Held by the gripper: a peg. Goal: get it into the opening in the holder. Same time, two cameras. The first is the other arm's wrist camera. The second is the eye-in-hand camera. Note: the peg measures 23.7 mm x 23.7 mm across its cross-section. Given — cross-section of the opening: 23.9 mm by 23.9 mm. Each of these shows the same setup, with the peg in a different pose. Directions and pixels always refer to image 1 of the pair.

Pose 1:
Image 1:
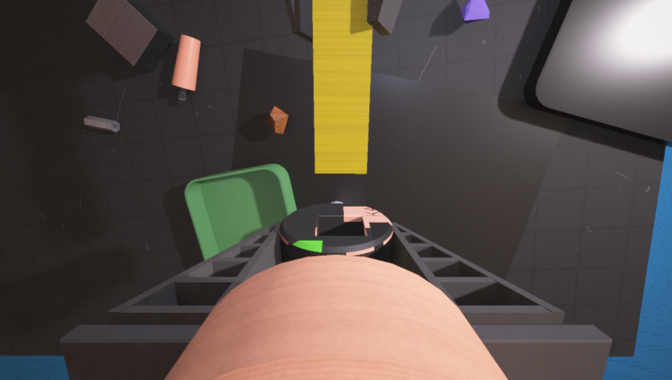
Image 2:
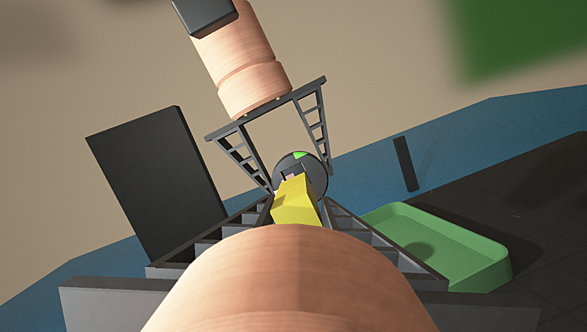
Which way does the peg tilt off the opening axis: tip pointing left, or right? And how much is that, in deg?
0°
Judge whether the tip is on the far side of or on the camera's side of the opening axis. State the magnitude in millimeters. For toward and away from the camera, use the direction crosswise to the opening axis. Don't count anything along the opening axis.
6.3 mm to the far side
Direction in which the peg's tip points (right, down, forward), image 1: [-0.01, 0.96, 0.29]

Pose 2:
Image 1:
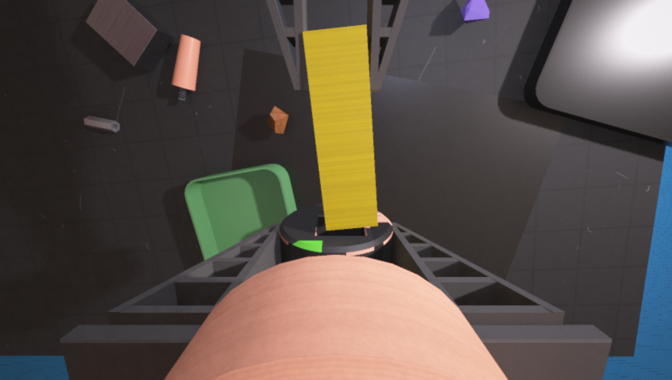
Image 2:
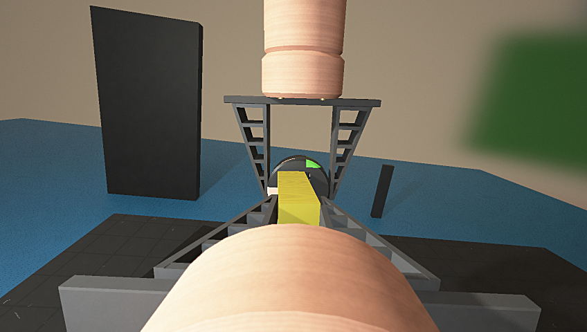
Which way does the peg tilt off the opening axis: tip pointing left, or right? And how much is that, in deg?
6° right
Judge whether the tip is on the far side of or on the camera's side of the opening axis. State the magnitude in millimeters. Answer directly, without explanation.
2.1 mm to the camera's side
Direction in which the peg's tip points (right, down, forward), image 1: [0.10, 0.95, 0.30]

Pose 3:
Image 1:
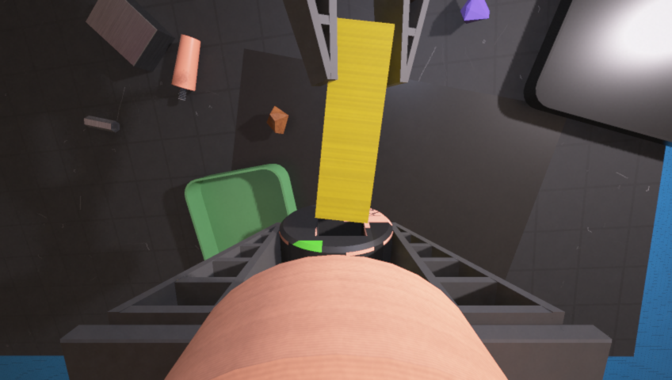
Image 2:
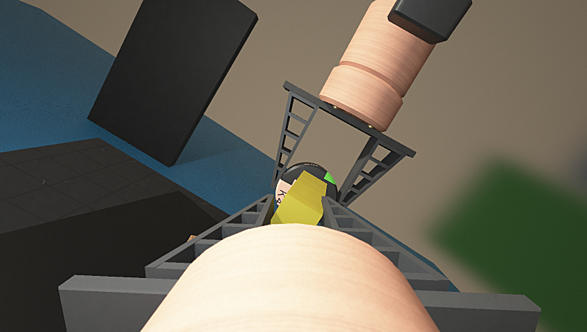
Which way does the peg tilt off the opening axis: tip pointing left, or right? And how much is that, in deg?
6° left
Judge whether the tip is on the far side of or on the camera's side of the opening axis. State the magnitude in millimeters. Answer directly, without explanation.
3.8 mm to the camera's side
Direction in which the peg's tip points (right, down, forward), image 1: [-0.11, 0.97, 0.20]

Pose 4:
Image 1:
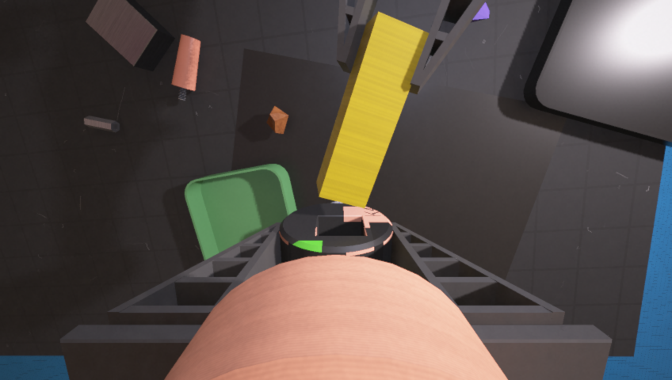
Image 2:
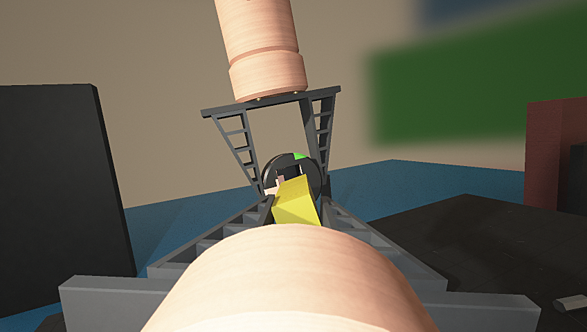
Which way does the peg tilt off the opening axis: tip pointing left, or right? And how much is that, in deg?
18° left
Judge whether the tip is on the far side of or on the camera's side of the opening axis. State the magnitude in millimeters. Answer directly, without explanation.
9.4 mm to the far side
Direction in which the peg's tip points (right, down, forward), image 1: [-0.31, 0.91, 0.28]

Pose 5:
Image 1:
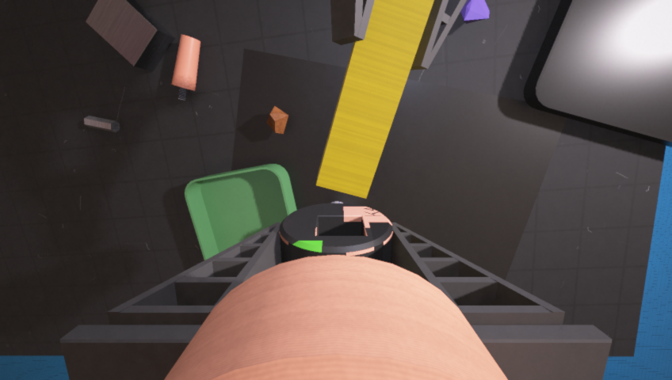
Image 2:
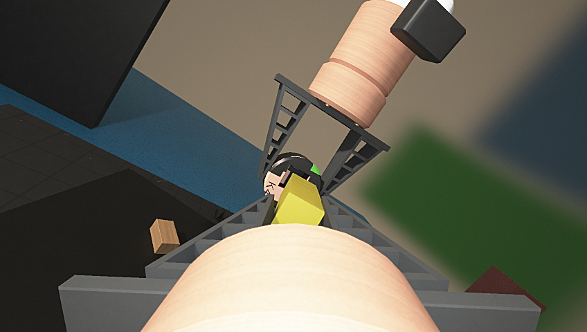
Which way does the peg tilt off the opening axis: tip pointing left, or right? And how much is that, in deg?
16° left
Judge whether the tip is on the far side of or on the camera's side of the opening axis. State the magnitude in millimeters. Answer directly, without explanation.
1.9 mm to the far side
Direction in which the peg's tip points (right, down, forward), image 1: [-0.27, 0.91, 0.31]
